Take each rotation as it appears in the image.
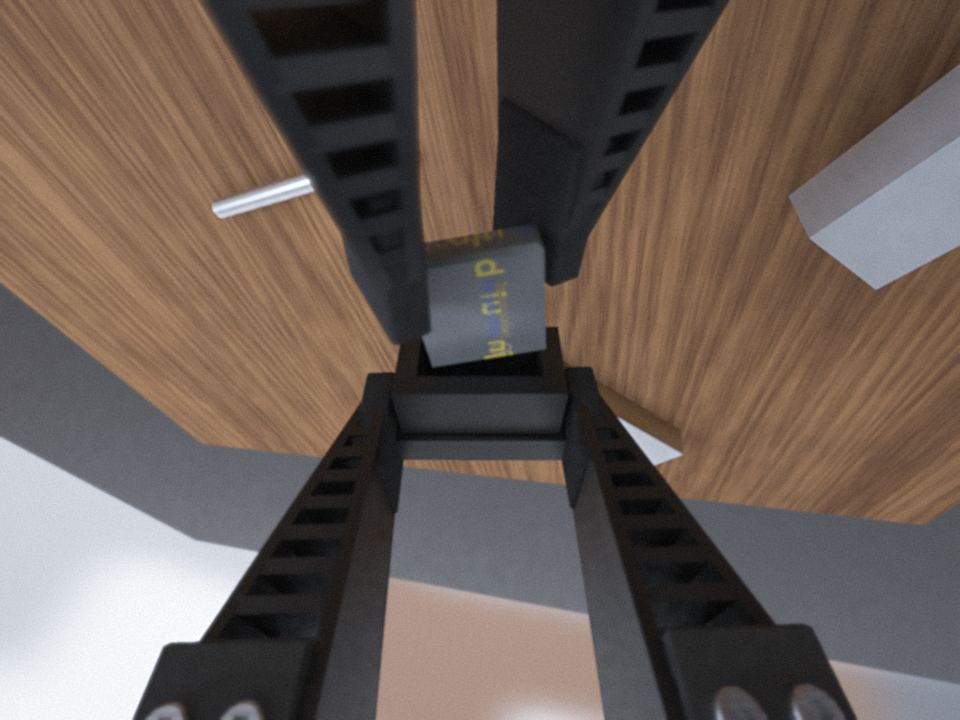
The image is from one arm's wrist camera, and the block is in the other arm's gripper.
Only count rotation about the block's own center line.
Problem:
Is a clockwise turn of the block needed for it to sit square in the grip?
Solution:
no
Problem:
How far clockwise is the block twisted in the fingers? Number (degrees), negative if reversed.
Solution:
25
